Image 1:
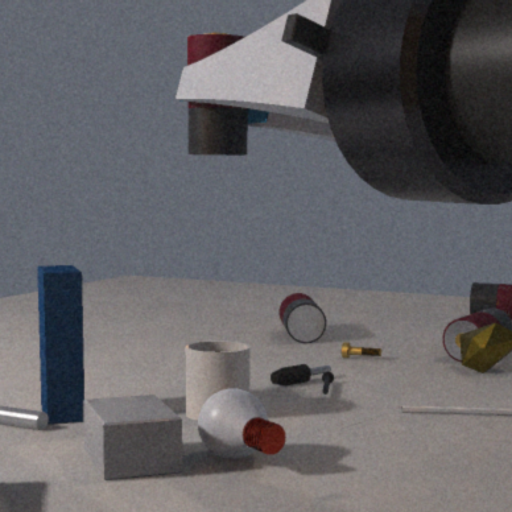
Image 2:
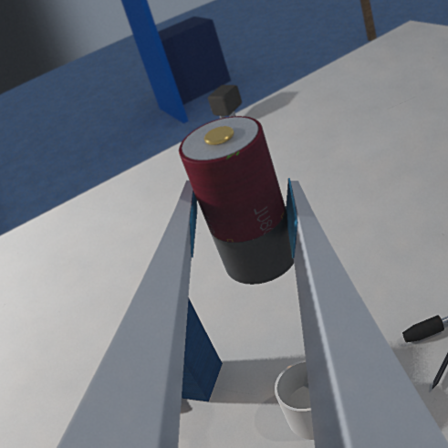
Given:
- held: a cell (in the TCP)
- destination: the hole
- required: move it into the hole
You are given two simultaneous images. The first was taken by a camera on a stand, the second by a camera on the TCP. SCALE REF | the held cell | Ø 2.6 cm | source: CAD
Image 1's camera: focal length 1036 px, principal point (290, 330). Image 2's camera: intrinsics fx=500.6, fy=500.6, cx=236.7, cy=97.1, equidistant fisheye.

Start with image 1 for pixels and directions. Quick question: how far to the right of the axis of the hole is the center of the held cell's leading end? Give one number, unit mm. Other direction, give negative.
0.0
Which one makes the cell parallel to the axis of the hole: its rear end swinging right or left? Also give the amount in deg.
0°
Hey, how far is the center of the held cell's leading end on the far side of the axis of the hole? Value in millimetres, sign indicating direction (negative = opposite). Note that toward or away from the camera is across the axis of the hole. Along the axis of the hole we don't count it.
-0.1
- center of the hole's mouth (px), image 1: (217, 346)
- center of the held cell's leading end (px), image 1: (217, 155)
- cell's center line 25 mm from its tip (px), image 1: (217, 96)
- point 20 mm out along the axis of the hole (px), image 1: (217, 302)
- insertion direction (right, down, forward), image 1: [-0.01, 0.99, 0.16]
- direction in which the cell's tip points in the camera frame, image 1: [-0.01, 0.99, 0.17]
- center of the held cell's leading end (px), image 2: (261, 257)
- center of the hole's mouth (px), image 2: (305, 384)
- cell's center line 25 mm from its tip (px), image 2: (242, 202)
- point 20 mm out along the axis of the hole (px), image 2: (297, 361)
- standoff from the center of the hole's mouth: 85.0 mm
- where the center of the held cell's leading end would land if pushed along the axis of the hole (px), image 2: (305, 384)
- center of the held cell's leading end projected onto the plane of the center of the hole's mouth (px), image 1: (217, 346)
